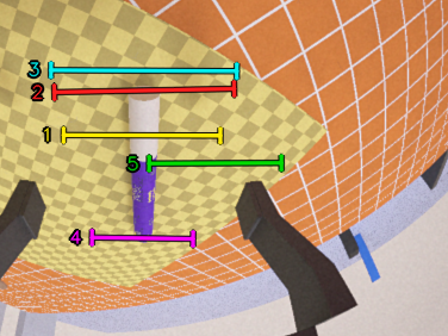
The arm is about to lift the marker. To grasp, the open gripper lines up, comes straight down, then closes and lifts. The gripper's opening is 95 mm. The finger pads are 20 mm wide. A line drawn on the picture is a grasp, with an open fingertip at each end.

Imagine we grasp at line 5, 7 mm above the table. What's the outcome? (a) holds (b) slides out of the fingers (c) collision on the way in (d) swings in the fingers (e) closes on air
c
